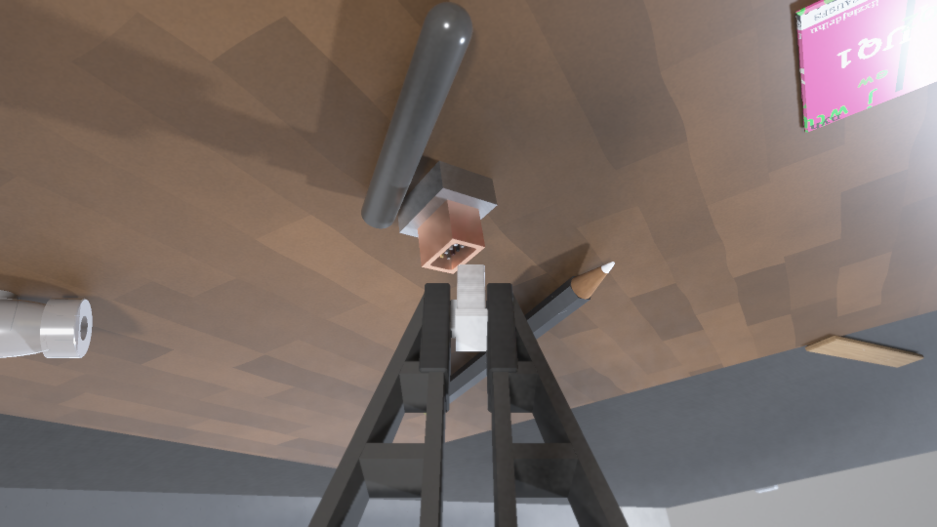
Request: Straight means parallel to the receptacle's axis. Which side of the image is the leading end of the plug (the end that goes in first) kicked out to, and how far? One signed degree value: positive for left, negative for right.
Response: -6°
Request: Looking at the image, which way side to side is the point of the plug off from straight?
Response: Right
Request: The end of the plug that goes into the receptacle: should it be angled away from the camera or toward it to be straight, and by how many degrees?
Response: Toward the camera, 17°
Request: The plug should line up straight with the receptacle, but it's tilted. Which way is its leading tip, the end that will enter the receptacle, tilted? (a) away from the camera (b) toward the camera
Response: a
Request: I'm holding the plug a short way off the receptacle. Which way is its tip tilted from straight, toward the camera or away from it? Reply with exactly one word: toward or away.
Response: away
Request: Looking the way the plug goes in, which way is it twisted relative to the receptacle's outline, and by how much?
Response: Counterclockwise, 34°
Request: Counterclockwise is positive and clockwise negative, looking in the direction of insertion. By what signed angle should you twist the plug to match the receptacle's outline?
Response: -34°
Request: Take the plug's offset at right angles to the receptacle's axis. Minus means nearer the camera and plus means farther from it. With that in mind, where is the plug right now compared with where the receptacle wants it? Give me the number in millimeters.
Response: +3 mm
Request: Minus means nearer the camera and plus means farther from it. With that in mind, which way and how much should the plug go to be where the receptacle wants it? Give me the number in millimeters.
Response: -3 mm
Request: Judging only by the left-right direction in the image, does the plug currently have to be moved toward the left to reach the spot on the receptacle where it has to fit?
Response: Yes
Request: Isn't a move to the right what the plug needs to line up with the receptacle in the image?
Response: No
